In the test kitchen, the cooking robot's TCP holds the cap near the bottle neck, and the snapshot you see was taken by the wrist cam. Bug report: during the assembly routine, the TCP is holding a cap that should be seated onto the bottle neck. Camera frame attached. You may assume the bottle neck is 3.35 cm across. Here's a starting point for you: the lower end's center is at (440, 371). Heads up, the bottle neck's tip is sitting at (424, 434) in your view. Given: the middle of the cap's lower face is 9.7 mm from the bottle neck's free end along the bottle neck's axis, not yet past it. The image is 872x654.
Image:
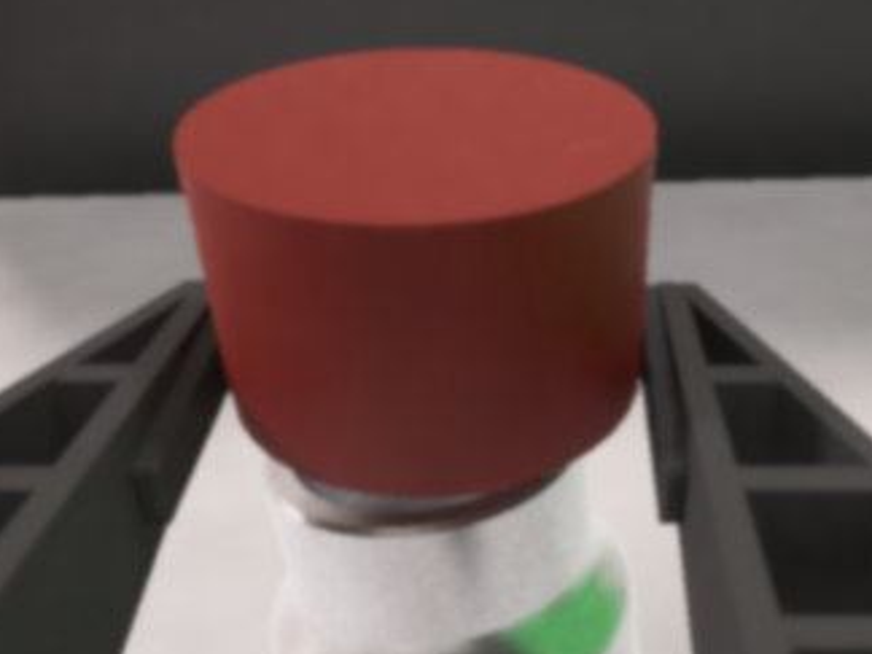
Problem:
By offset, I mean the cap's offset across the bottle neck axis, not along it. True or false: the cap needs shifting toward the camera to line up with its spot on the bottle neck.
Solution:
False
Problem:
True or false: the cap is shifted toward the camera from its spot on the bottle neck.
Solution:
True
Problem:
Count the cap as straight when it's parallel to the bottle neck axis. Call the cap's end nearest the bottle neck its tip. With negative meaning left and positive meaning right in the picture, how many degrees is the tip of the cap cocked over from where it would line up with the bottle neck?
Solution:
-4°
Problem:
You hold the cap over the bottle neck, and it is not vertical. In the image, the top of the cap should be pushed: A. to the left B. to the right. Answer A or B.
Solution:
A
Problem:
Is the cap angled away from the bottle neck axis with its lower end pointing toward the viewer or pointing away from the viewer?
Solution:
Away
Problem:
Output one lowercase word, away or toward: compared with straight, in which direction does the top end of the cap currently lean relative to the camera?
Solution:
toward
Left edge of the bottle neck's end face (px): (266, 461)
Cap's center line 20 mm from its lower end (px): (424, 167)
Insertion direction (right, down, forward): [0.07, 0.83, 0.55]
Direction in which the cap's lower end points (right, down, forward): [-0.02, 0.79, 0.62]
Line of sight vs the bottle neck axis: 59°
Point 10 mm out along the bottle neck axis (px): (407, 347)
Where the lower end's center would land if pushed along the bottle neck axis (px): (455, 457)
